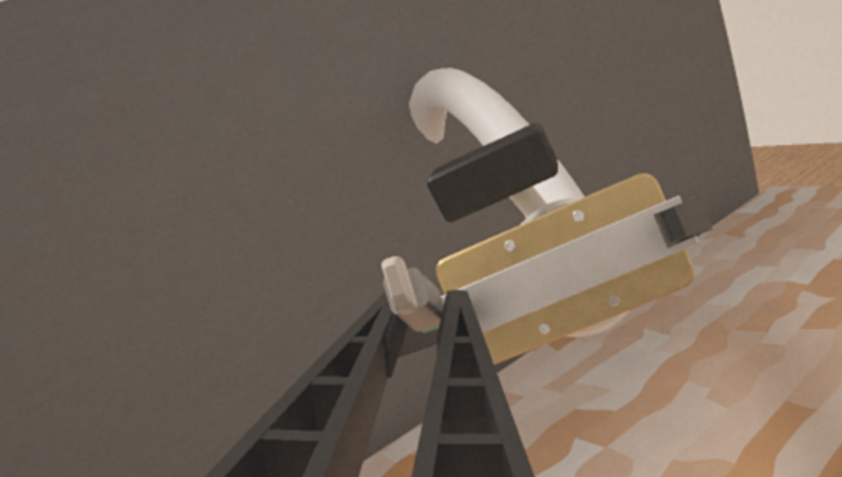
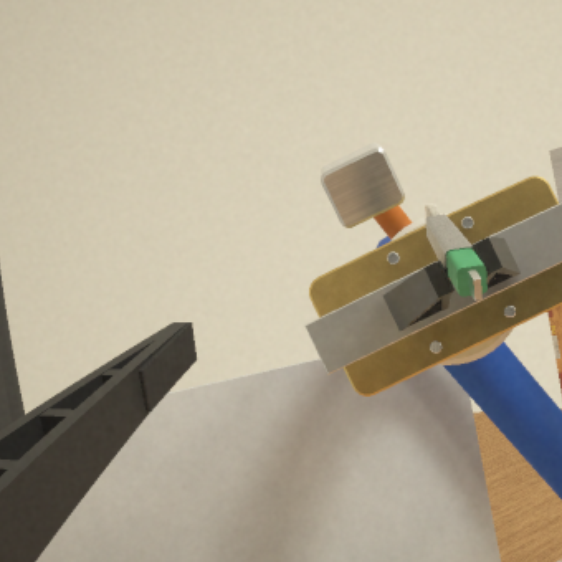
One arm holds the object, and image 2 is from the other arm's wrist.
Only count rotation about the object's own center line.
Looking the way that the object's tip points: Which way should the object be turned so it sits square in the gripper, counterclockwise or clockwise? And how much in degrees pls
clockwise, 18 deg
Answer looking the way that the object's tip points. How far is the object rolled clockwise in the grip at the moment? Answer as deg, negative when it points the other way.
-18
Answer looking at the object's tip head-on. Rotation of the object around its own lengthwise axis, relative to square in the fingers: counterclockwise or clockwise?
clockwise
